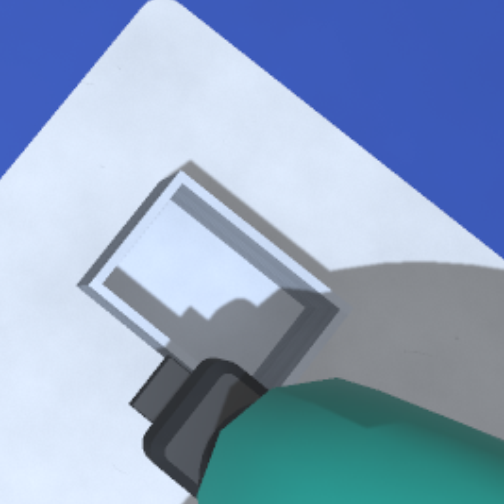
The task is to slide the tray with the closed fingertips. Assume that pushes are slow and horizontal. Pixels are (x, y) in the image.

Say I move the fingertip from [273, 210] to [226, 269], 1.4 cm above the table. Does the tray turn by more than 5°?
No.
